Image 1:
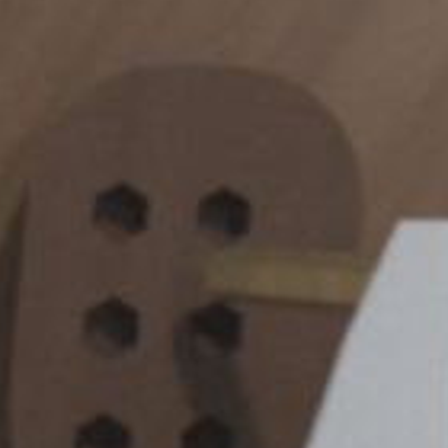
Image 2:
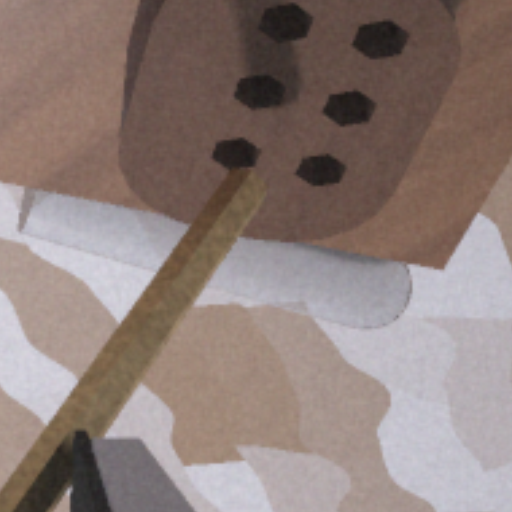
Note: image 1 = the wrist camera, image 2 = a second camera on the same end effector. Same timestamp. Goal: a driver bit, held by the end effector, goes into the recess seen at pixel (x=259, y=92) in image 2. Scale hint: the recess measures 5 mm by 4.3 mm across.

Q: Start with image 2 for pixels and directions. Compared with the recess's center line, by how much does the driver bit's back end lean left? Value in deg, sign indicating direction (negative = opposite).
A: 25
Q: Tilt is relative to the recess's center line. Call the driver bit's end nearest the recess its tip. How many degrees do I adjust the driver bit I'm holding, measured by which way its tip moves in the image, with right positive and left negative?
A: -25°
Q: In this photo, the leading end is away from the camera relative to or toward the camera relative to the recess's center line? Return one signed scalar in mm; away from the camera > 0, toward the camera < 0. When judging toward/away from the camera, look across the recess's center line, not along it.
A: 4.7
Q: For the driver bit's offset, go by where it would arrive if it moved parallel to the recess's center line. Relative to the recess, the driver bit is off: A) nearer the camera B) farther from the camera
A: B
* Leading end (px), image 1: [225, 274]
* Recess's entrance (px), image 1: [216, 331]
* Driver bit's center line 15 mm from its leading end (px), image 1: [329, 282]
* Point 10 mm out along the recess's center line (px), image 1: [224, 342]
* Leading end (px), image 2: [248, 183]
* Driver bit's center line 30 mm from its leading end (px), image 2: [85, 417]
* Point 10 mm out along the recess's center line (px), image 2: [262, 170]
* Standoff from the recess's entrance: 7.3 mm
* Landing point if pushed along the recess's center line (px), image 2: [247, 126]
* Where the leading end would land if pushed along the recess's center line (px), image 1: [219, 269]
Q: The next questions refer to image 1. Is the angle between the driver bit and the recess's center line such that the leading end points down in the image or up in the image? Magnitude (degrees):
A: Down, 1°
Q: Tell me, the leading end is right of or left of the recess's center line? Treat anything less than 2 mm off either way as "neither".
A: neither
